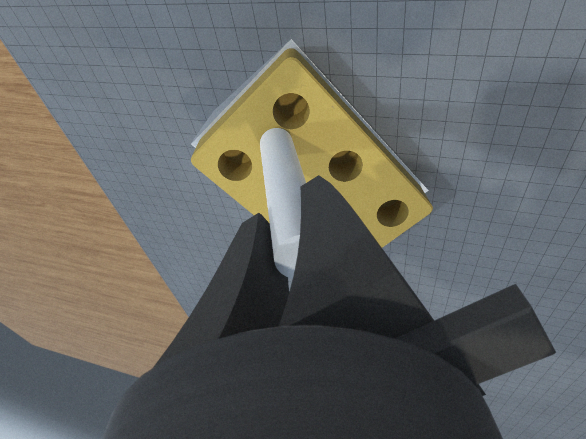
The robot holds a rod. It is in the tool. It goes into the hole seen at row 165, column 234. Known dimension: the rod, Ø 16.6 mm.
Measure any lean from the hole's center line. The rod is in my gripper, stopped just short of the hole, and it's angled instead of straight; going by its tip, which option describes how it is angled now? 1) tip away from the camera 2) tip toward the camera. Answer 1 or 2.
1

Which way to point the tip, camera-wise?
Toward the camera.

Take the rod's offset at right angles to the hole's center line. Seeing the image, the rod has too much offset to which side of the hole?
The right

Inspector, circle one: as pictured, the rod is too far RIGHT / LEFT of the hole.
Right

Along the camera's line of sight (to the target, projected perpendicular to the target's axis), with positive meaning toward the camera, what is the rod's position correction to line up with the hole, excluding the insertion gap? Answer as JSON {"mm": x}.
{"mm": -17.1}

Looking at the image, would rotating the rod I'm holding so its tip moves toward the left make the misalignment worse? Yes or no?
Yes
